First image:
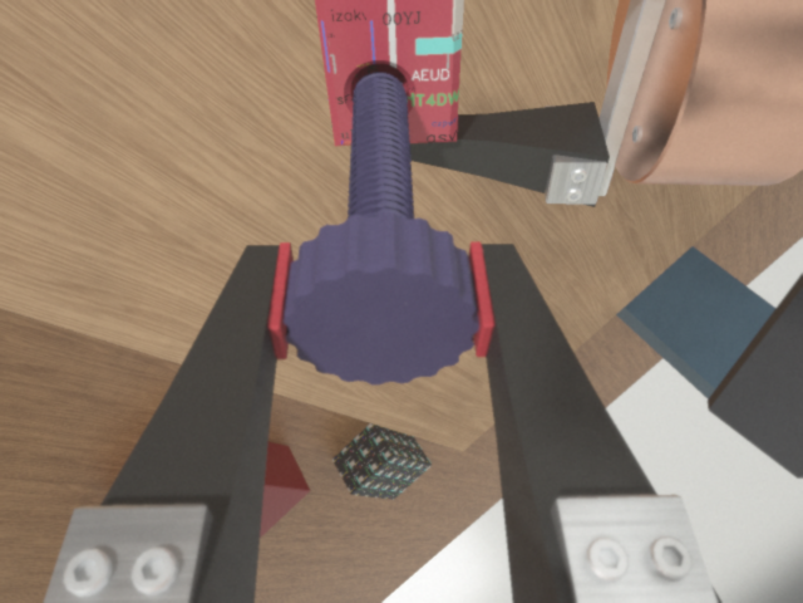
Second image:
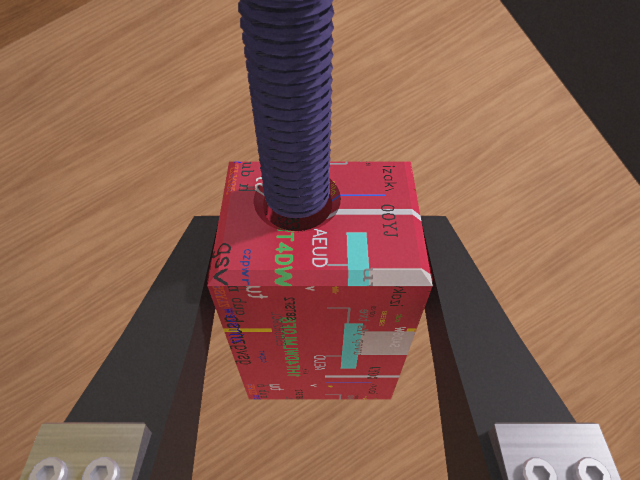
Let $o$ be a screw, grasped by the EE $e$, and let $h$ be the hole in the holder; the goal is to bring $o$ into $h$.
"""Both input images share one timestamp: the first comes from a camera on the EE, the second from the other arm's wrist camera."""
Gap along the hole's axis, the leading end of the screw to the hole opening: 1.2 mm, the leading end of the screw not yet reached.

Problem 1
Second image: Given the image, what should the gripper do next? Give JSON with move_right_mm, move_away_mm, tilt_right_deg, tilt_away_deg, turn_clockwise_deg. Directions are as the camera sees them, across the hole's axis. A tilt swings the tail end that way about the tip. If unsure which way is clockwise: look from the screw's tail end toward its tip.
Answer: {"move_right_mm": 0.0, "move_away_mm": 0.0, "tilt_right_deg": 0, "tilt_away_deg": 0, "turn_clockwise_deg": 0}
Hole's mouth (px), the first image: (379, 94)
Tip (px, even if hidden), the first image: (379, 96)
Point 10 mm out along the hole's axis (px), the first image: (380, 114)
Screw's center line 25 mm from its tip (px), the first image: (380, 148)
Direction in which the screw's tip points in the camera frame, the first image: [-0.03, -0.77, 0.64]
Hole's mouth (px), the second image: (297, 198)
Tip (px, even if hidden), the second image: (297, 195)
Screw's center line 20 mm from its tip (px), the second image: (293, 129)
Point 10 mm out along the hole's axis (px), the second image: (295, 168)
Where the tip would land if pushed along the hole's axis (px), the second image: (297, 198)
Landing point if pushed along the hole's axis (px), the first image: (379, 94)
